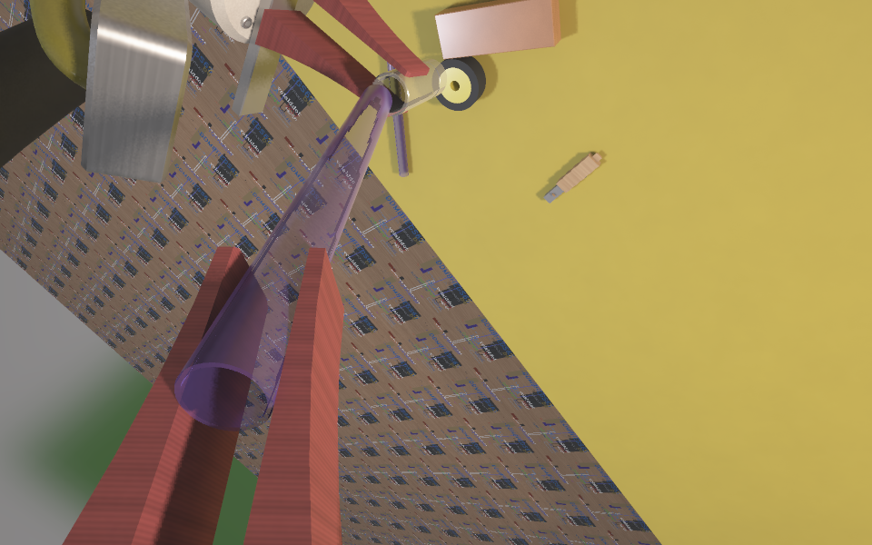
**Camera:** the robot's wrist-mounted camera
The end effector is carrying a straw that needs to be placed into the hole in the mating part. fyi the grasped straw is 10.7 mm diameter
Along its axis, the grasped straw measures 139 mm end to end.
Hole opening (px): (389, 94)
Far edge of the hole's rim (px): (375, 100)
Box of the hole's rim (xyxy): [374, 76, 405, 112]
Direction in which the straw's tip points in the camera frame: [0.02, -0.53, 0.85]
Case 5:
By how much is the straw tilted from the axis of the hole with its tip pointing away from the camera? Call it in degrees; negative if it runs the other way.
19
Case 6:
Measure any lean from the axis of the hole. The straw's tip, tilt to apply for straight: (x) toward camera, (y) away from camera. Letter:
x
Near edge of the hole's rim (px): (403, 88)
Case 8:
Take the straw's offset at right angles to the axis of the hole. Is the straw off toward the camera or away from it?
toward
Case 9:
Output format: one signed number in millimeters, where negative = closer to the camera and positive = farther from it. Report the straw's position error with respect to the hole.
-0.7
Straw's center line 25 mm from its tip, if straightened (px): (339, 115)
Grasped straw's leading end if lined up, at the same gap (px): (375, 100)
